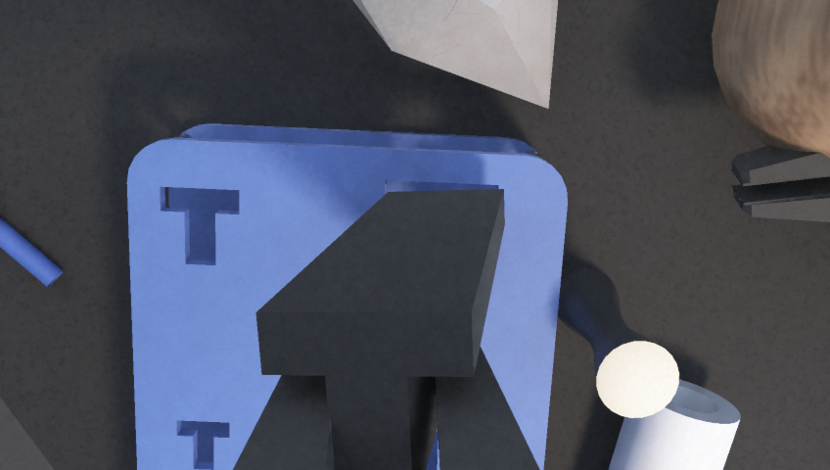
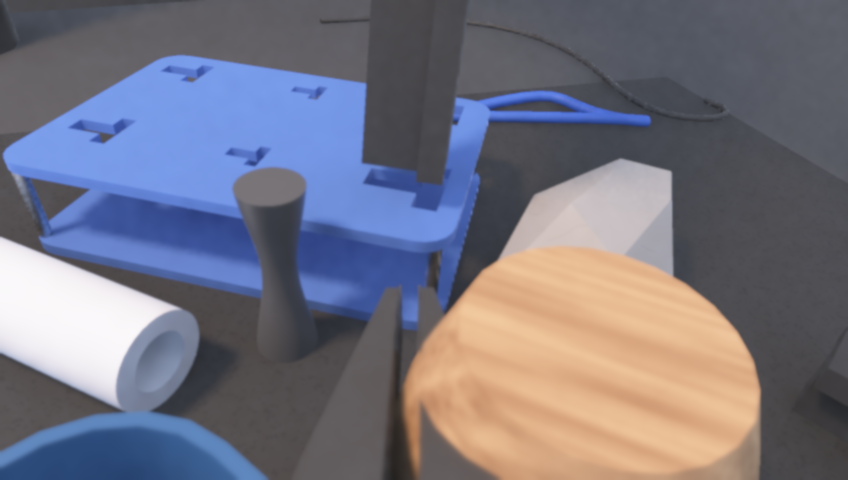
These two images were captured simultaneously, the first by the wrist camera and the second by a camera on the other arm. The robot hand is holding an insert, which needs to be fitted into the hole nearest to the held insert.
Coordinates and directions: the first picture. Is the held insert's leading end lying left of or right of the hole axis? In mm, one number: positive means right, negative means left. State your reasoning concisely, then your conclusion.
Tip at (447, 247), hole at (439, 237)
Gap along the axis ≈ 9.3 mm
Pushed straight in, it lands at (446, 238)
Its miss has a component of 7.1 px right
Scale that way ≈ 3.71 px/mm
Offset = 7.1 / 3.71 = 1.9 mm
Answer: 1.9
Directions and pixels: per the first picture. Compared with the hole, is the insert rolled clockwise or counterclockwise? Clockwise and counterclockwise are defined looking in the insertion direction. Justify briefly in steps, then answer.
Across its tip, its midline runs from (391, 248) to (505, 246)
Matched to the hole, that would run from (391, 242) to (505, 251)
So it's rolled about 6° counterclockwise
Answer: counterclockwise
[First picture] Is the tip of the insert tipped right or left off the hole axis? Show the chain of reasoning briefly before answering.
Tip at (447, 247)
50 mm back along its center line: (420, 304)
If it were straight, that would be at (457, 309)
The difference has a component of 36.7 px left
At about 5.01 px/mm, that's 36.7 / 5.01 = 7.3 mm
Its back end leans asin(7.3 / 50) = 8° that way, so its tip points right
Answer: right
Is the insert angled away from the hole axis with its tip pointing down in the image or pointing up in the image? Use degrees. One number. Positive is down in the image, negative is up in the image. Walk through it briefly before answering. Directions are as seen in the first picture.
Tip at (447, 247)
50 mm back along its center line: (420, 304)
If it were straight, that would be at (457, 309)
The difference has a component of 3.7 px up in the image
At about 4.78 px/mm, that's 3.7 / 4.78 = 0.8 mm
Its back end leans asin(0.8 / 50) = 1° that way, so its tip points down in the image
Answer: 1
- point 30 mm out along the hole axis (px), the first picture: (442, 267)
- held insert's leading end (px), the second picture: (404, 163)
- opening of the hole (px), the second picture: (405, 182)
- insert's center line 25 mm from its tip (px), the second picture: (411, 95)
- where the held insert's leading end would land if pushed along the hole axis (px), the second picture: (403, 185)
